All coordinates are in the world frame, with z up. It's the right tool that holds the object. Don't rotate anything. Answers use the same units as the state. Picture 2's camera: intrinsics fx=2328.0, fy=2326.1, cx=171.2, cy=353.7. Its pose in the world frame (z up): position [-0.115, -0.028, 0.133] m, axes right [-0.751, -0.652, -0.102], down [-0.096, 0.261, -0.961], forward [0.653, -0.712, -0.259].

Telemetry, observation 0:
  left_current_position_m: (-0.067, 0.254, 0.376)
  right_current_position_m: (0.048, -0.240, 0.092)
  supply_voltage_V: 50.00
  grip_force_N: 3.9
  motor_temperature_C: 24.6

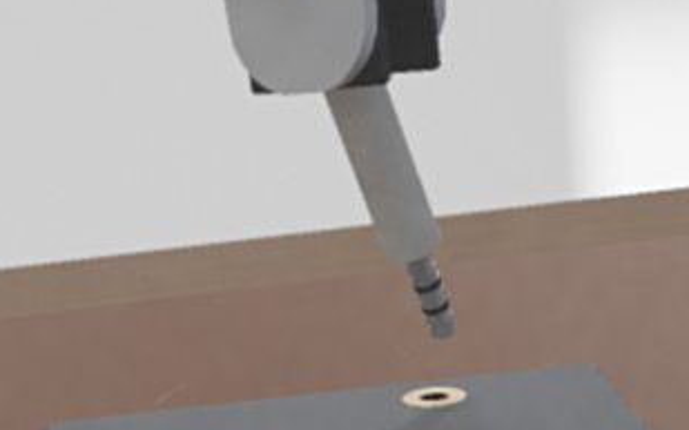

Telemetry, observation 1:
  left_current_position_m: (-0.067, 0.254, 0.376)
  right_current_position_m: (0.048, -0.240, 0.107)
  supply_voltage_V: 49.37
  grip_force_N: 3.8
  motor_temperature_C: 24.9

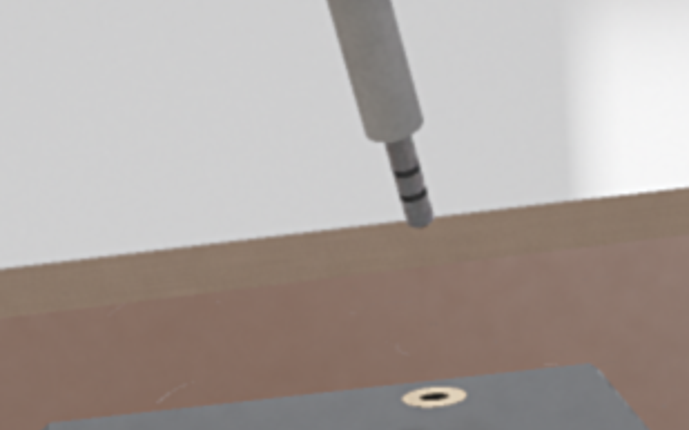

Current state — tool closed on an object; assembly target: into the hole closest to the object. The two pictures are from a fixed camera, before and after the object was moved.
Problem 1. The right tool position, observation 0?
(0.048, -0.240, 0.092)

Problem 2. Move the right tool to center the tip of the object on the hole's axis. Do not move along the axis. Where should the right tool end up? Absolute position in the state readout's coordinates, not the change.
(0.048, -0.240, 0.107)

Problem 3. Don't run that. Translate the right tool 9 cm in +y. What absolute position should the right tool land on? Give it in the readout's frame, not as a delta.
(0.048, -0.150, 0.107)
